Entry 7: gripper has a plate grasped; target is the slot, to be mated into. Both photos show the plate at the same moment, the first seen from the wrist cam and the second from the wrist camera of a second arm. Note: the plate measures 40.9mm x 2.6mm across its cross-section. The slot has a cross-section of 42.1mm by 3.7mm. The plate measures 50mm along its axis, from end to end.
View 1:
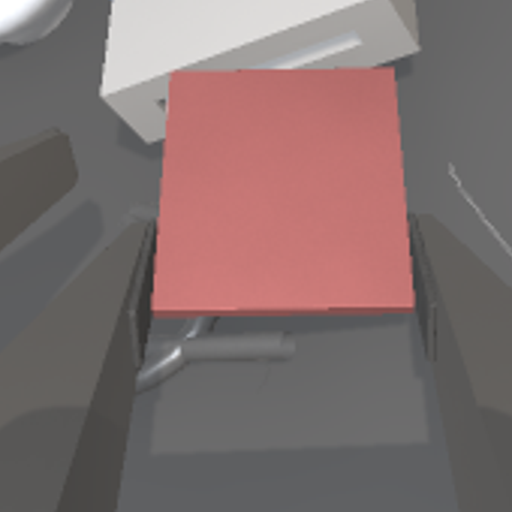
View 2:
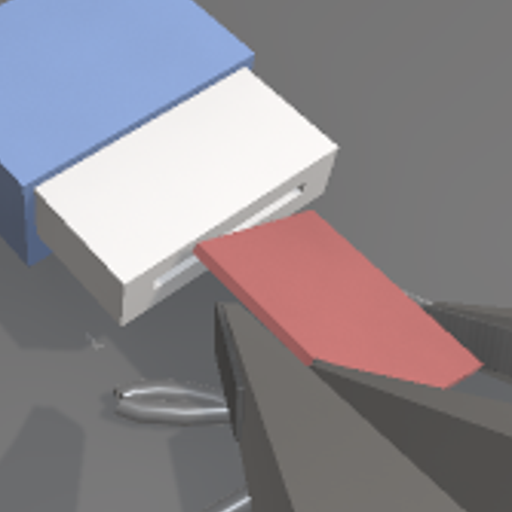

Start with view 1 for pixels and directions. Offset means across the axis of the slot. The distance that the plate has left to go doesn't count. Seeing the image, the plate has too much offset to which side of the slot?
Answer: The right
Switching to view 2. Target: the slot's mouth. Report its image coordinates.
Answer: (232, 234)
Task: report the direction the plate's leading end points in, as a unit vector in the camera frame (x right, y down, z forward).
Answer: [-0.62, -0.66, 0.42]
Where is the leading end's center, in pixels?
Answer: (255, 229)
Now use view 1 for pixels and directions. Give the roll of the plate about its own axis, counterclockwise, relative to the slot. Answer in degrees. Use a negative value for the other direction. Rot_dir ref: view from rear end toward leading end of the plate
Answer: -26.2
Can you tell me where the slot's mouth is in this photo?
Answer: (255, 73)
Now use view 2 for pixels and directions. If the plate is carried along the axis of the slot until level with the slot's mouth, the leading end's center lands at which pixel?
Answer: (250, 224)
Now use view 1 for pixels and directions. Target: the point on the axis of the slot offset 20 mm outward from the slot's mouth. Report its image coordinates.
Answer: (254, 158)
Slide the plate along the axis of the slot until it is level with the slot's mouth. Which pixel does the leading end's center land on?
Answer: (282, 66)
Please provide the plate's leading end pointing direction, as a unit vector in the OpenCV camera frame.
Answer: [-0.01, -0.80, 0.59]
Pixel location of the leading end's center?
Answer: (282, 73)
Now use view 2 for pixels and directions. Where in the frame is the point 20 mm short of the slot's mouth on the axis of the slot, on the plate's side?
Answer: (297, 298)
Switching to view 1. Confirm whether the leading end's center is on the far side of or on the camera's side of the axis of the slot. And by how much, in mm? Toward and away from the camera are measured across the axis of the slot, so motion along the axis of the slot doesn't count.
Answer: 2 mm to the camera's side
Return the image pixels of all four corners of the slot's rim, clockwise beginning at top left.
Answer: (154, 101), (354, 30), (363, 43), (165, 112)
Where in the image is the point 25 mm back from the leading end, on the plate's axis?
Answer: (282, 182)
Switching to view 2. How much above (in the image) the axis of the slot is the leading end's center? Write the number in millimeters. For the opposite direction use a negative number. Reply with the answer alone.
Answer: 4
